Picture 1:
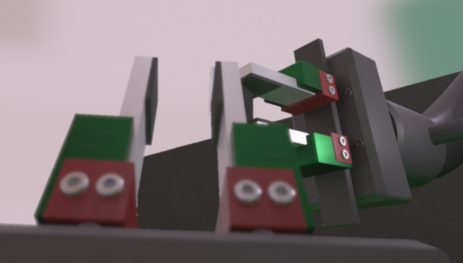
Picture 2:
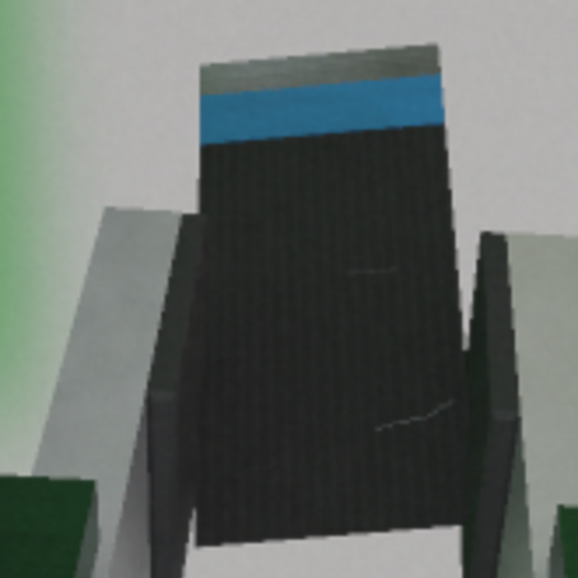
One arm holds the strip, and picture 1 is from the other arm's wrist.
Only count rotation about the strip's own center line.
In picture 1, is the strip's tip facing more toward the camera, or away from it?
toward

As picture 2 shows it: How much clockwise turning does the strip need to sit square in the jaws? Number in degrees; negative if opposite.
+8
